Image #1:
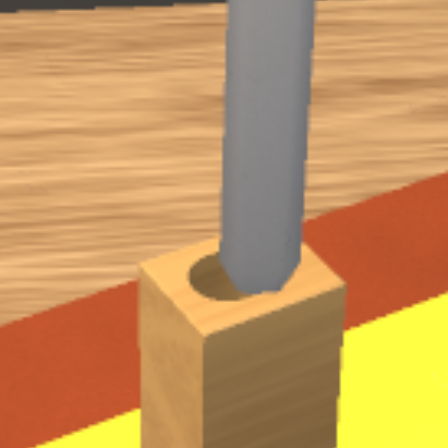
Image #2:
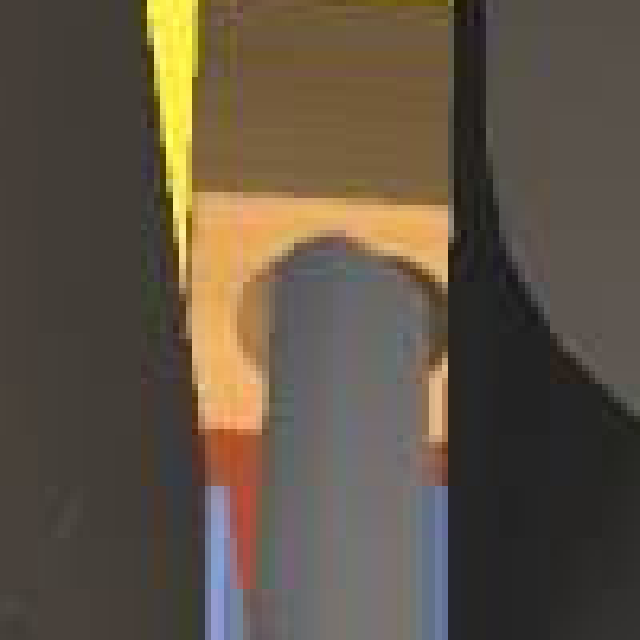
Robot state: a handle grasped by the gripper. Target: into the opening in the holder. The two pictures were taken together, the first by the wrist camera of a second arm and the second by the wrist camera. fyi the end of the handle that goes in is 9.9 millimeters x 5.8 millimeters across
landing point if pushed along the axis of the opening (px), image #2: [351, 263]

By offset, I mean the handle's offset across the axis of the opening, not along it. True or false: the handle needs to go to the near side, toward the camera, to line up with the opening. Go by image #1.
False

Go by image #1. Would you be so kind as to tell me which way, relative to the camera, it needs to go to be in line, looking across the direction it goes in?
Away from the camera
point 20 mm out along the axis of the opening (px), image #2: [353, 471]
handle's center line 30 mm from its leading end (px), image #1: [268, 70]

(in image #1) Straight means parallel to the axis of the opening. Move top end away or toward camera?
toward
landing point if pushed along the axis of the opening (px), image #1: [258, 289]
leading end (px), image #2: [351, 267]

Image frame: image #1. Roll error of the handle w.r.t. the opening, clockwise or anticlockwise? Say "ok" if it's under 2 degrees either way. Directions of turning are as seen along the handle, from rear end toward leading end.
clockwise

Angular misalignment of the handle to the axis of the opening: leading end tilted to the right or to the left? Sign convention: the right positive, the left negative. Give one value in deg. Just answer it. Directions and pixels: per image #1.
-1
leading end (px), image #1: [258, 285]
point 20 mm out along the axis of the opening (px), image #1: [245, 137]
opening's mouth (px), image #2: [344, 324]
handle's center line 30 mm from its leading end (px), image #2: [344, 512]
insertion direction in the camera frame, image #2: [-0.04, -0.57, 0.82]

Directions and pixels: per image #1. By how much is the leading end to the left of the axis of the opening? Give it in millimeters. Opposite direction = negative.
-2.1

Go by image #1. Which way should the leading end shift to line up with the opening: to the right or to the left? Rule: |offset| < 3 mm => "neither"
neither
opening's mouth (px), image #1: [242, 271]
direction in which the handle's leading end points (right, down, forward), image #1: [-0.04, 0.81, 0.58]
